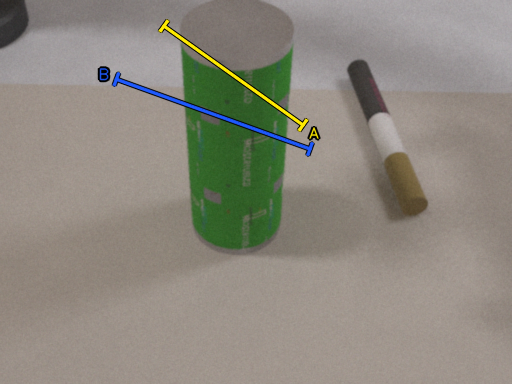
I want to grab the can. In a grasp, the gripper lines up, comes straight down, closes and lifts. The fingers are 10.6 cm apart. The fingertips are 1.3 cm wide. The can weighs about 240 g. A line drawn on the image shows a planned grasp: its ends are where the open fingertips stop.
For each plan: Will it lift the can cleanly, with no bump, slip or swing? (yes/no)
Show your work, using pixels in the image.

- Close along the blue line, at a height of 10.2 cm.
Open fingertips: (116, 79) and (310, 149)
Way in: clear.
The fingers overlap it by 3.2 cm from their tips.
They only catch its edge, so the first finger pushes it aside.
Answer: no
